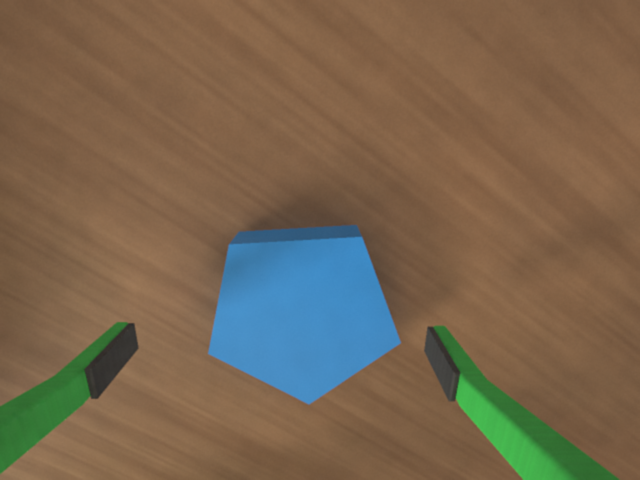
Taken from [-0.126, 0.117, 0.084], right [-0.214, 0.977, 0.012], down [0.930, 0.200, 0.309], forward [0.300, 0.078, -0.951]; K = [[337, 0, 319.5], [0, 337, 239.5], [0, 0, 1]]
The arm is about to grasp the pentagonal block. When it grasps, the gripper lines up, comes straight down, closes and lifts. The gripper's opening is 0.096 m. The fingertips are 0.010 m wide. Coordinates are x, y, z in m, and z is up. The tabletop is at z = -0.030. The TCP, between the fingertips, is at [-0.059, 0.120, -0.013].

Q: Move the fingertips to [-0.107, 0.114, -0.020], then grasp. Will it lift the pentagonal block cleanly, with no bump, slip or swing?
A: No

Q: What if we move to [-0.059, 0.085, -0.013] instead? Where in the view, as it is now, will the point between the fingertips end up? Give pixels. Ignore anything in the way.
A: [177, 317]

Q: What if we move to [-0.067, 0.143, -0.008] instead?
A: [356, 338]
